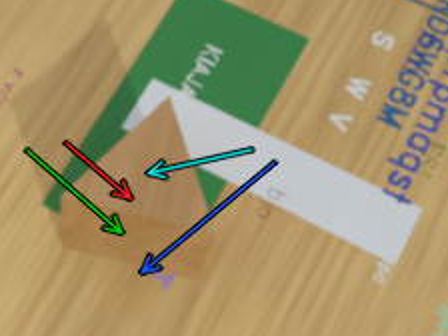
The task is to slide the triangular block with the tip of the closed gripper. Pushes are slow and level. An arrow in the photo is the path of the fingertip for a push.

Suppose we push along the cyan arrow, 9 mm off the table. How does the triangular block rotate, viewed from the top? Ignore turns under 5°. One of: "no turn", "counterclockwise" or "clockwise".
counterclockwise

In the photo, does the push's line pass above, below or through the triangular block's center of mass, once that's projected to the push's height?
Above it

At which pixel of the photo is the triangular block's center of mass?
(143, 201)

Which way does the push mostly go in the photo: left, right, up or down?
left
